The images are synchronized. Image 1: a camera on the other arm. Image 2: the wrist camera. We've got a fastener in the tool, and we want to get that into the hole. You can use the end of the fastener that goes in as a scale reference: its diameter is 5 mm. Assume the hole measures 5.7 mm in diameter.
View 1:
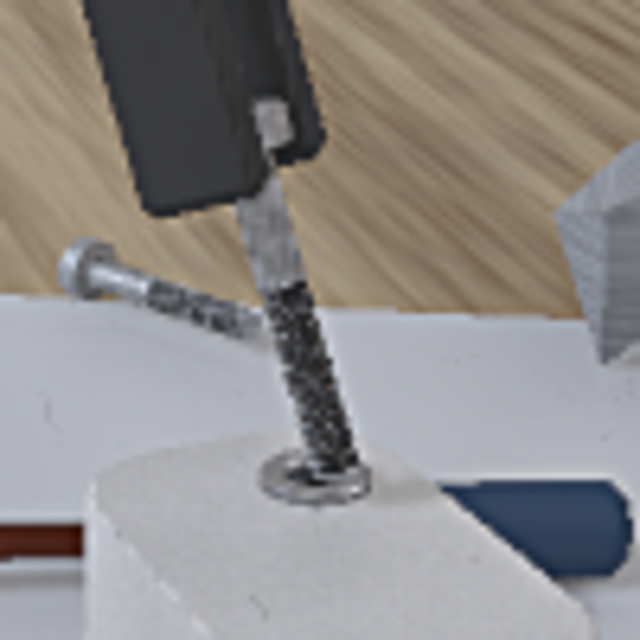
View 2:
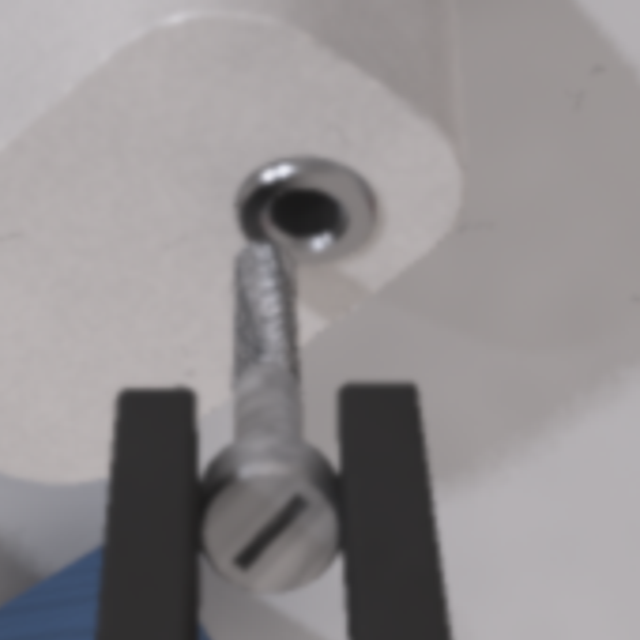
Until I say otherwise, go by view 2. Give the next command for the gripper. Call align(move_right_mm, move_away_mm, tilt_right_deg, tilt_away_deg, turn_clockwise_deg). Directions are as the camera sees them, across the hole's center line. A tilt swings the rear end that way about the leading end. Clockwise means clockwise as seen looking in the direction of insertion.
align(3.1, -3.4, -2, 20, 0)
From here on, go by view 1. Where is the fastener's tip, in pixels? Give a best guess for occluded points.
(336, 471)
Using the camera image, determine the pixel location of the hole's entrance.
(316, 470)
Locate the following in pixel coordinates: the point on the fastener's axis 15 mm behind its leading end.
(294, 323)
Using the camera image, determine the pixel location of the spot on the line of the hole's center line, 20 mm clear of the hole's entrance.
(323, 277)
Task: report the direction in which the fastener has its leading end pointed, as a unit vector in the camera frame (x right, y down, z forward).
[0.26, 0.96, 0.13]
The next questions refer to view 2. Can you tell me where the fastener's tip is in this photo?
(264, 267)
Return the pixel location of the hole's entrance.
(305, 219)
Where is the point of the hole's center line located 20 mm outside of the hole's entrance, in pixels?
(303, 426)
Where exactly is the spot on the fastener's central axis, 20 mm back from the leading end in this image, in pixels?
(267, 400)
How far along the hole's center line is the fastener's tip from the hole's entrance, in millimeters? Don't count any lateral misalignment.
1.9 mm
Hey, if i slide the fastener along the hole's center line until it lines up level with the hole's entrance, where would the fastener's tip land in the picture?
(264, 249)
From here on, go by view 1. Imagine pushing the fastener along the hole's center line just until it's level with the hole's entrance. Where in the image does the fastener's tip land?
(336, 489)
